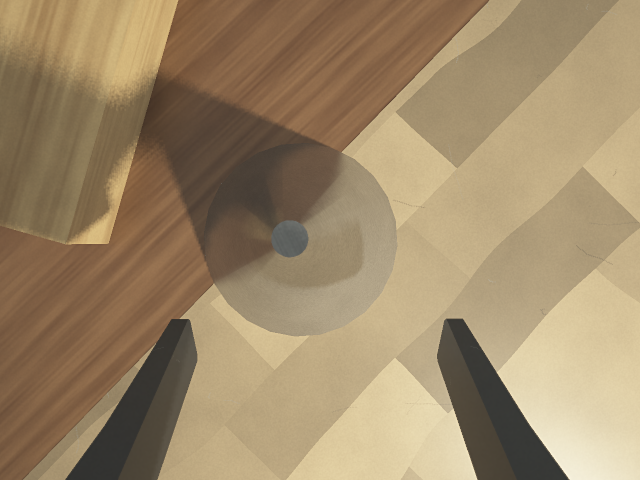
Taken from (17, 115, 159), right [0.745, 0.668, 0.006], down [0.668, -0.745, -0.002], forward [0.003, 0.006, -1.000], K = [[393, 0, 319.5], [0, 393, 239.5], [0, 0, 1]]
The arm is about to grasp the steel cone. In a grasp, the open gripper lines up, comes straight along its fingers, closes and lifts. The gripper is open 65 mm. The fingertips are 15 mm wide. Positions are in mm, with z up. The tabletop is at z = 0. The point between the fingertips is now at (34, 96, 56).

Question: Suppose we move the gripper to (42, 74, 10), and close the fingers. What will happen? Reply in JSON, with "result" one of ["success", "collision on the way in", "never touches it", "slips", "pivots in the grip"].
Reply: {"result": "never touches it"}
